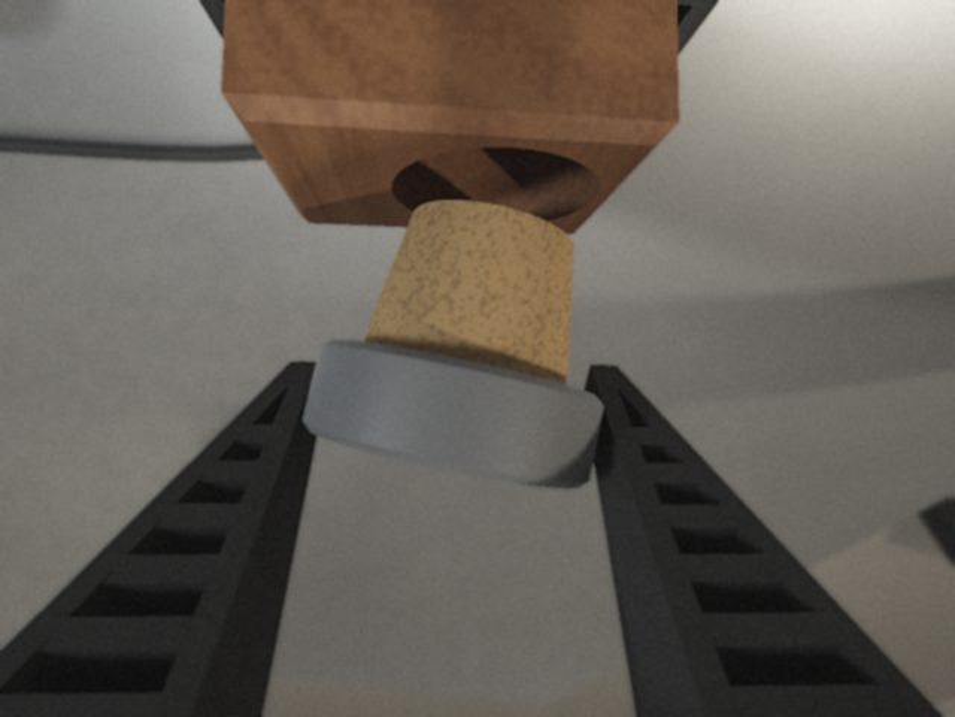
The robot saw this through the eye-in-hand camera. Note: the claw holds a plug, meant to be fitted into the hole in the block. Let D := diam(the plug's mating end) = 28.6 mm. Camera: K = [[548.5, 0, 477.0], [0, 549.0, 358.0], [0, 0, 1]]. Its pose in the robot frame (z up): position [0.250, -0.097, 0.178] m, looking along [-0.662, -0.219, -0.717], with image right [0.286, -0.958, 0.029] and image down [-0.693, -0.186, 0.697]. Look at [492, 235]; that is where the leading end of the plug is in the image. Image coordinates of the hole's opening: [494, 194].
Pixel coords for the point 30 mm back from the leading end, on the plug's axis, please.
[449, 438]
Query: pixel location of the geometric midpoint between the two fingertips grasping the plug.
[455, 379]
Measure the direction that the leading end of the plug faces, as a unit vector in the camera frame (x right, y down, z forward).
[0.21, -0.97, 0.10]
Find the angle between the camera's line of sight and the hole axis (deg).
69°
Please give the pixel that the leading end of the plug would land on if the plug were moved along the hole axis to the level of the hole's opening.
[493, 201]
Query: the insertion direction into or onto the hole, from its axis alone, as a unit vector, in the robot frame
[0.64, 0.16, -0.75]
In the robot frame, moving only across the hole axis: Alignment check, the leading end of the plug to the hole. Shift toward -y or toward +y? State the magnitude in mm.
+y, 0.5 mm
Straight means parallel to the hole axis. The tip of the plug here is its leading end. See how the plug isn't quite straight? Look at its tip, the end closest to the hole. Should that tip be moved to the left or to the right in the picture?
Left
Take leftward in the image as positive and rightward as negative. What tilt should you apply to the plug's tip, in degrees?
11°
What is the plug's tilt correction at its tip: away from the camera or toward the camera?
The tip needs 2° toward the camera.
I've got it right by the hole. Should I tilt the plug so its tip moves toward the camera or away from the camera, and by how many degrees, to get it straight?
Tip toward the camera, 2°
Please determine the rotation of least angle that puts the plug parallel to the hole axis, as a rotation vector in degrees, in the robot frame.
[8, 1, 8]
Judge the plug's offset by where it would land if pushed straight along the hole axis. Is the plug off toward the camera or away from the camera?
away from the camera
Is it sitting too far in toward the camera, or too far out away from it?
Too far out away from it
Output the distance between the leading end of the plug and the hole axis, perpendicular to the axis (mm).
3.0 mm
